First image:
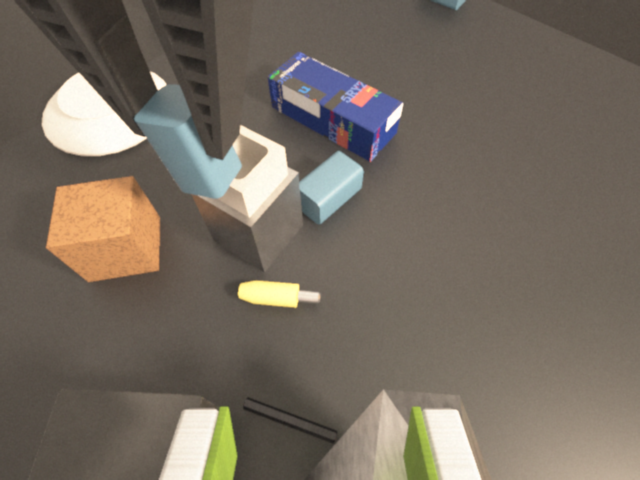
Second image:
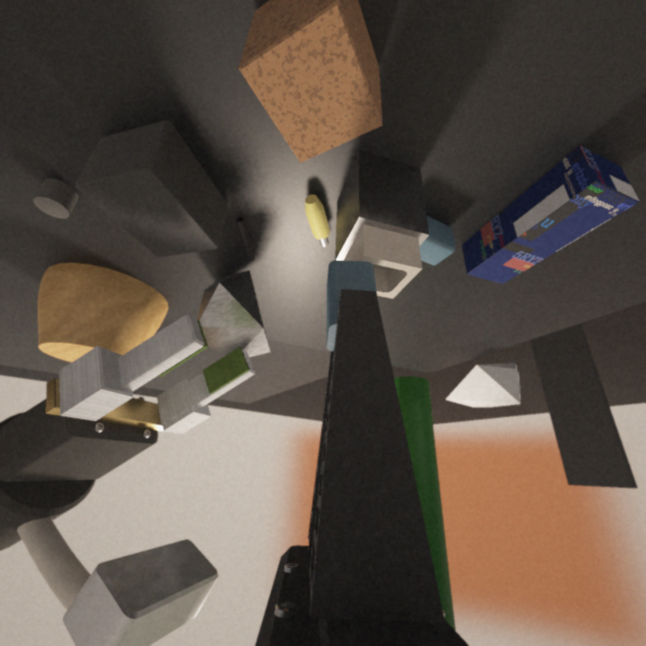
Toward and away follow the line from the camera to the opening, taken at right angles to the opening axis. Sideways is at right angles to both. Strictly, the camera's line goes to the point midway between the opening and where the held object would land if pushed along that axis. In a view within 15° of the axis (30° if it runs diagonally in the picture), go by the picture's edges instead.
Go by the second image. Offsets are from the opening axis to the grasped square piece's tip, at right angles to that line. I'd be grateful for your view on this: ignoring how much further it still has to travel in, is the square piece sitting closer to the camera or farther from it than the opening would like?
closer
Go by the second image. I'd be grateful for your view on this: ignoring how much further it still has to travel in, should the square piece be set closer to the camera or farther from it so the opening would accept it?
farther
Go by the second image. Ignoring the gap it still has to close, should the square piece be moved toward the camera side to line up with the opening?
No
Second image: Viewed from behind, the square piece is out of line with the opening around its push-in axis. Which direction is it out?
Counterclockwise
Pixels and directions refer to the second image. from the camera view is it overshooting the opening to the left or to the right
to the left
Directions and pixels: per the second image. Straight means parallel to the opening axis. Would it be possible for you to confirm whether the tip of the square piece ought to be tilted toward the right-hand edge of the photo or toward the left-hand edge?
It ought to be tilted toward the right-hand edge.
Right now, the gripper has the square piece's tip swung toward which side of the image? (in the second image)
Left
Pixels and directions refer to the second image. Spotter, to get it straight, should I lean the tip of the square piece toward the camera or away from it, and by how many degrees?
Toward the camera, 10°
